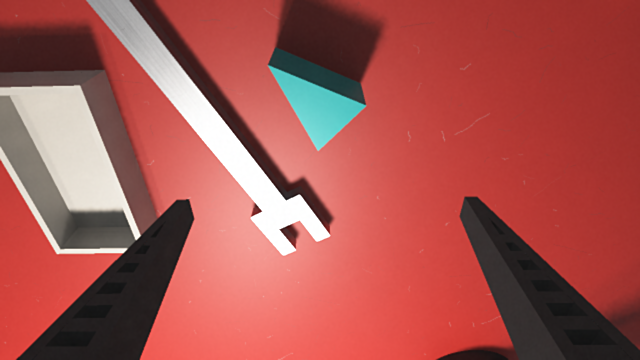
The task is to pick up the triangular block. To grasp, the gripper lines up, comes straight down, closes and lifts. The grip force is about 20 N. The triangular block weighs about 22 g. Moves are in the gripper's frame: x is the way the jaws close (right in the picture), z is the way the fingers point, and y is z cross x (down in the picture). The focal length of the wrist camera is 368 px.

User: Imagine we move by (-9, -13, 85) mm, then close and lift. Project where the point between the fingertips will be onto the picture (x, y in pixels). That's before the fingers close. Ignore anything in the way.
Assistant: (307, 86)

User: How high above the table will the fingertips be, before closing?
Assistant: 14 mm

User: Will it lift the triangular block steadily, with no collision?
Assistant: Yes.

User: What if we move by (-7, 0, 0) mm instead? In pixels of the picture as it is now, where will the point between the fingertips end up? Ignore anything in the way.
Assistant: (306, 208)

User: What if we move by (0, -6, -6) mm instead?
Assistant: (326, 206)

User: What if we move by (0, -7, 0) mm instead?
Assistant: (325, 190)

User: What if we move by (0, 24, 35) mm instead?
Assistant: (326, 202)

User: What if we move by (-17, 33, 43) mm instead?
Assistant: (290, 207)

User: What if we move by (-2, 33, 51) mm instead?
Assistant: (321, 197)

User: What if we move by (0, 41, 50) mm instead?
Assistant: (326, 211)

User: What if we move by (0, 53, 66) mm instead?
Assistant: (326, 208)
